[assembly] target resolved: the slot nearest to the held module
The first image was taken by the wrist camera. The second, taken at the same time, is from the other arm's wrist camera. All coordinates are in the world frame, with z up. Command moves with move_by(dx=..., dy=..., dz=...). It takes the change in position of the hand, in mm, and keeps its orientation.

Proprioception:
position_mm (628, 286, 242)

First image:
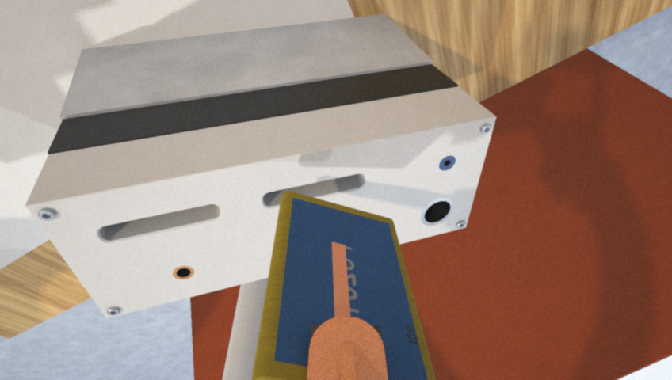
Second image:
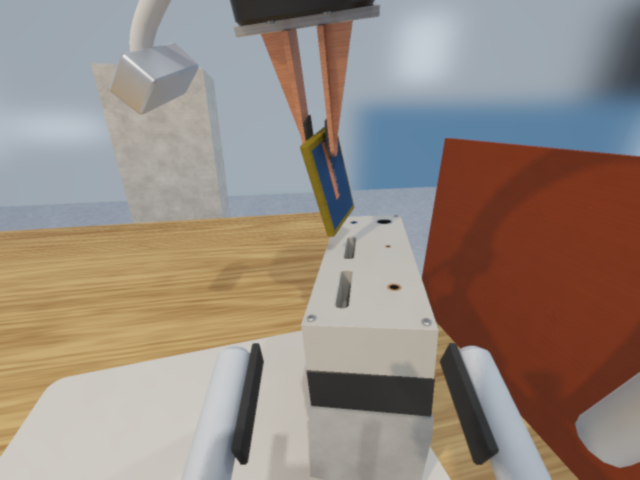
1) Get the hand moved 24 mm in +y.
move_by(dx=0, dy=24, dz=0)
